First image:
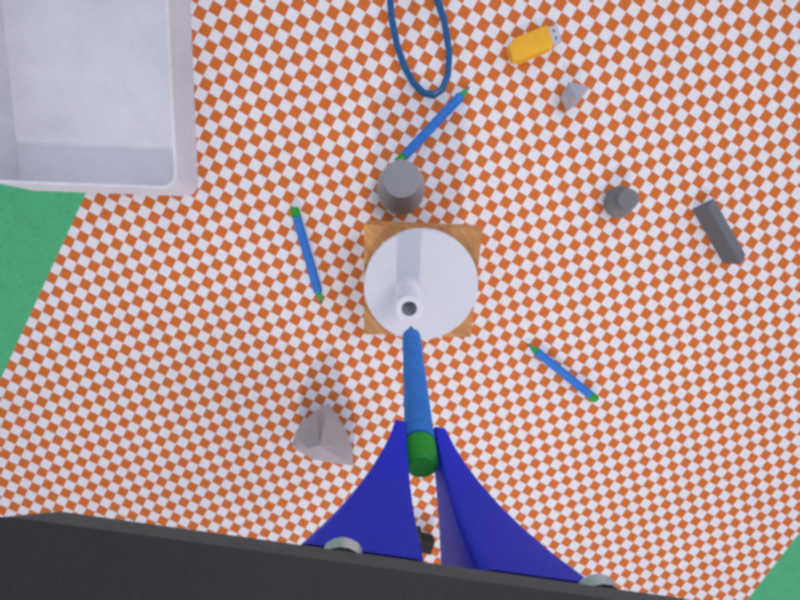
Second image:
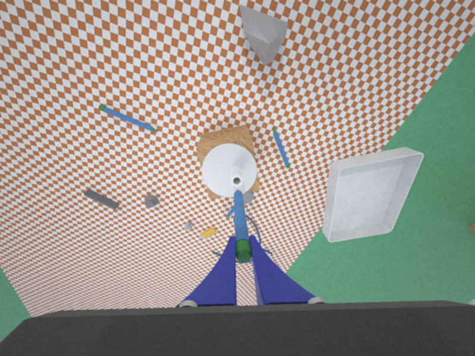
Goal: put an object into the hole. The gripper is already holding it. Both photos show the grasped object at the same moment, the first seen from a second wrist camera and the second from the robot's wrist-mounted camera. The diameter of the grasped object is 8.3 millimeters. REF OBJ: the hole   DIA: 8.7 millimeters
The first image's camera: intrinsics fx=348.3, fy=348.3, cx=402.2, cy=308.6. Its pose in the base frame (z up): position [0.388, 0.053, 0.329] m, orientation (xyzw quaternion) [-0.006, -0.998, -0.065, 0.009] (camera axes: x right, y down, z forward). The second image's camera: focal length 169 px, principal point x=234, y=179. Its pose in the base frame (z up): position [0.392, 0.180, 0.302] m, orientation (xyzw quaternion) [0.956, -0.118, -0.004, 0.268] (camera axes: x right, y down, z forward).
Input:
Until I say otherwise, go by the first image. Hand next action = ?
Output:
It's lined up and straight, so guide it straight in.

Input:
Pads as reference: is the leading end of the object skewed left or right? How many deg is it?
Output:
0°
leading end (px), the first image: x=410, y=326
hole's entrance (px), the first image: x=409, y=308
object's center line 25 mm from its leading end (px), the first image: x=412, y=349
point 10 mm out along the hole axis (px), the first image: x=409, y=315
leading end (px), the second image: x=237, y=189
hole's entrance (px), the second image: x=236, y=181
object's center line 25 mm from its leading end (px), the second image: x=238, y=200
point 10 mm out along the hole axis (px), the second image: x=237, y=184
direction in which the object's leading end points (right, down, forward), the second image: [-0.02, -0.33, 0.95]
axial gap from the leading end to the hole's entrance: 26.0 mm
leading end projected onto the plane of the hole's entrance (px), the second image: x=236, y=180
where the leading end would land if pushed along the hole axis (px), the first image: x=409, y=309
